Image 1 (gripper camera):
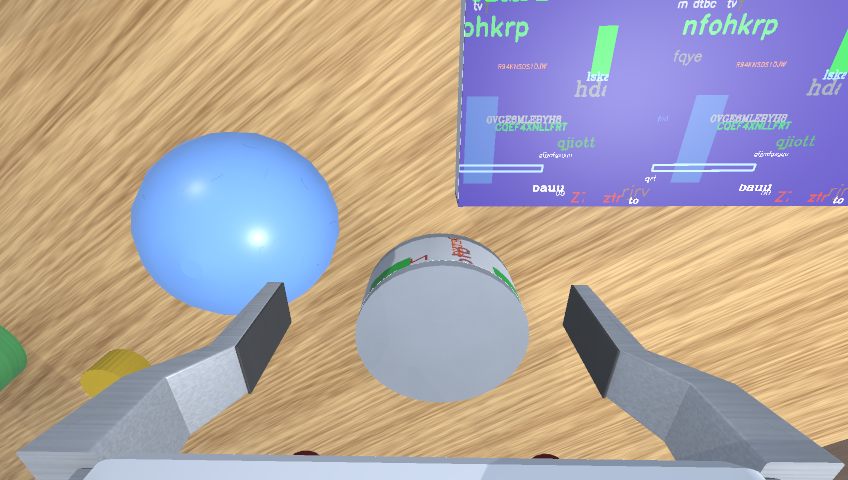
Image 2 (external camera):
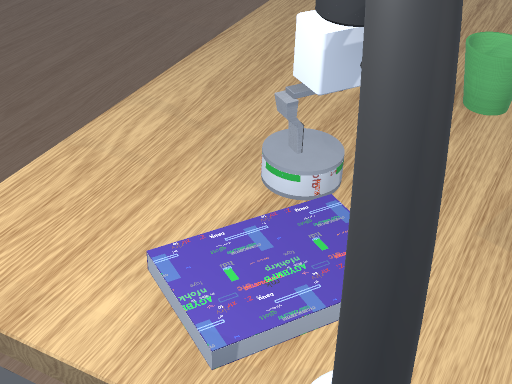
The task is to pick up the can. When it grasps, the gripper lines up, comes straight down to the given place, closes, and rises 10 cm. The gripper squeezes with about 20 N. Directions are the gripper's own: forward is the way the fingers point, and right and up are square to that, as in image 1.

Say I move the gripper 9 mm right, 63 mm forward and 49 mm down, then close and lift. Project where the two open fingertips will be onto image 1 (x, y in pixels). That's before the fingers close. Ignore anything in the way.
(359, 308) and (524, 310)

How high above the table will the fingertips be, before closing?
9 mm

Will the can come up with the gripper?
Yes.

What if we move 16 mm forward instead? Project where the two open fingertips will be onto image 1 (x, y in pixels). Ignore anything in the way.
(304, 276) and (550, 279)

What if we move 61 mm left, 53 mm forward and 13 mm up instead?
(192, 209) and (393, 210)

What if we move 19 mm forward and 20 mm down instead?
(313, 314) and (540, 316)

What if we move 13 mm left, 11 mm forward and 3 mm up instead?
(260, 277) and (519, 279)
